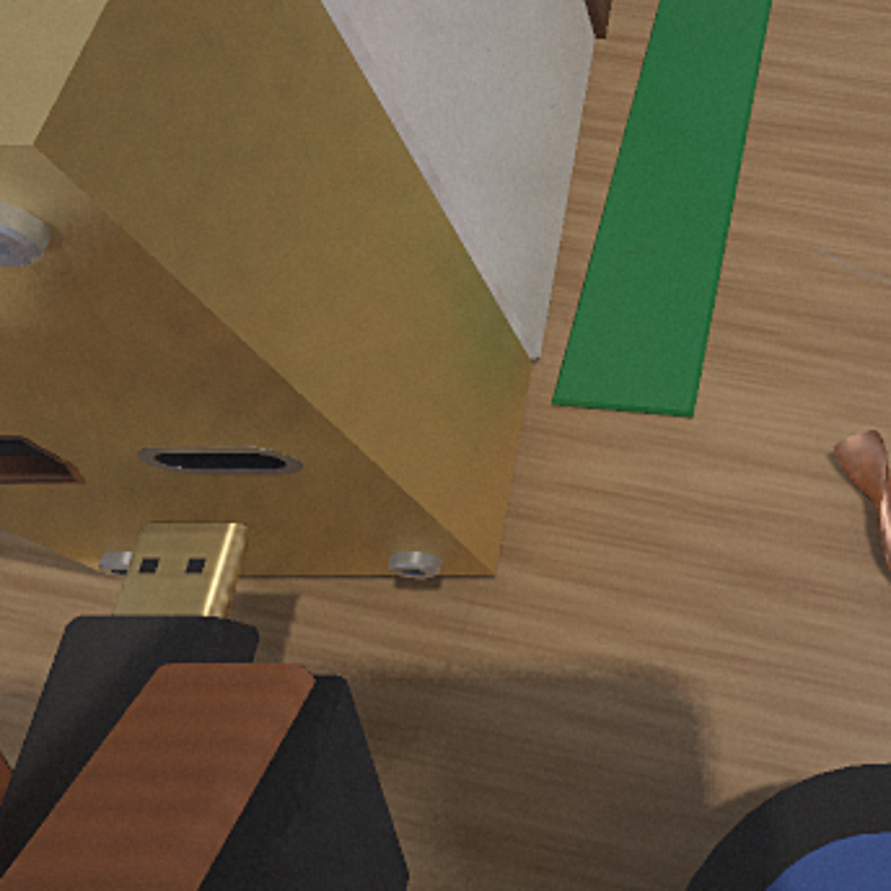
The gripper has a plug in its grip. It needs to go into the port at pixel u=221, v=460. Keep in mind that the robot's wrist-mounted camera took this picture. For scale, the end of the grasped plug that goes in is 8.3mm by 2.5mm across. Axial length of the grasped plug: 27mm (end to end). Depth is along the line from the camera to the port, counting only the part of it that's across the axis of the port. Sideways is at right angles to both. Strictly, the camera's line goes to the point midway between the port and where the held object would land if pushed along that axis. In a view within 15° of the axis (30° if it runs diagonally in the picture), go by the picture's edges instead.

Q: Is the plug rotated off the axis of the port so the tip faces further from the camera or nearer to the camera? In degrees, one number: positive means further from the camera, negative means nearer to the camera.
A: -3

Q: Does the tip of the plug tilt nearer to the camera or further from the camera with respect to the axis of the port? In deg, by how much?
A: 3 degrees nearer

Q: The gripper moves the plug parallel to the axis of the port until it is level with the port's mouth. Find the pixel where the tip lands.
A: (210, 490)

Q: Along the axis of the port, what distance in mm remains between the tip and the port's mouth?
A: 2.6 mm

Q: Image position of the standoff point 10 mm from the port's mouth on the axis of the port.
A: (173, 605)

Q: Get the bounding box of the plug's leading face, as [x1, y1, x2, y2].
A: [144, 519, 253, 529]

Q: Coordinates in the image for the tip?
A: (199, 524)

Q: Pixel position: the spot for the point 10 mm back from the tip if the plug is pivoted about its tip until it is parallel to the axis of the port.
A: (151, 665)

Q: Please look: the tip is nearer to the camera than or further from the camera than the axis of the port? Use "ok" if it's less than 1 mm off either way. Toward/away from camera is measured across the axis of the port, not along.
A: further

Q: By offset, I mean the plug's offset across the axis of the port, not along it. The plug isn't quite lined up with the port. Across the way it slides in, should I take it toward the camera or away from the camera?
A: toward

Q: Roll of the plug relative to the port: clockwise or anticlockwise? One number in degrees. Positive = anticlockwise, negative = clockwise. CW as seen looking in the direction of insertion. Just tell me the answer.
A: 7
